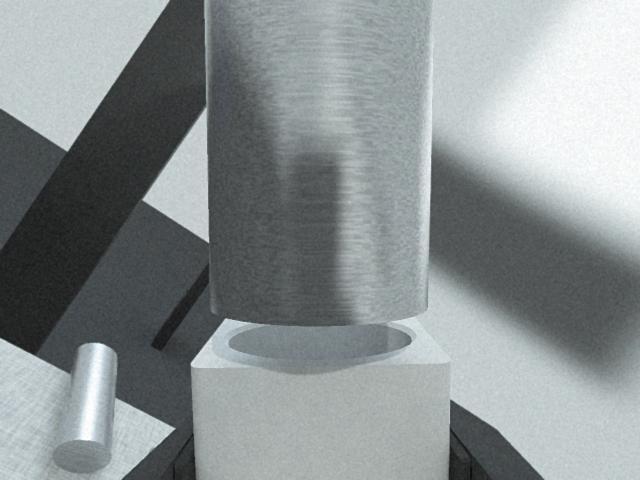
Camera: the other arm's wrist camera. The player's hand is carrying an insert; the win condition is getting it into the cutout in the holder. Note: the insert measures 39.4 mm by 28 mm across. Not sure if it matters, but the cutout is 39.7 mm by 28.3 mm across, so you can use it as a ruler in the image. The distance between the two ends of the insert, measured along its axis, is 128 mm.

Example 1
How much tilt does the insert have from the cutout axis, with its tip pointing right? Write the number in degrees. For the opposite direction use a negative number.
-1.0
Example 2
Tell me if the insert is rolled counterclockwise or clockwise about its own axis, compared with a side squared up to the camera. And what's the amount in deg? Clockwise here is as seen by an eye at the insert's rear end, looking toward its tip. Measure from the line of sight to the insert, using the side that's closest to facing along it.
Counterclockwise, 3.6°
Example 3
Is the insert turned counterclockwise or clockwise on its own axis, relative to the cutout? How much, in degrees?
Counterclockwise, 3.0°
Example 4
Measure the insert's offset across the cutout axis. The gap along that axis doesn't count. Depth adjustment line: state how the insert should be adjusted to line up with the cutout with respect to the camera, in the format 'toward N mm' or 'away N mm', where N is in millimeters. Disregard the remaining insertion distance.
away 13.8 mm
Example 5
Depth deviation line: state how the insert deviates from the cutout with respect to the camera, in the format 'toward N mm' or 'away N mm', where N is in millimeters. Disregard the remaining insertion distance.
toward 13.8 mm
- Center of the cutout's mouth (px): (319, 334)
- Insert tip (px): (319, 305)
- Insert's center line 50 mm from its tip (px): (320, 22)
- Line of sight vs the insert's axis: 76.9°
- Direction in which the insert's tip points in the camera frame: [0.00, 1.00, 0.07]
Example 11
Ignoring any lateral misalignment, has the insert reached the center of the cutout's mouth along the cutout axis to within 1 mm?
No
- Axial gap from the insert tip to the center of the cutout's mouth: 9.9 mm
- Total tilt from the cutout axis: 1.2°
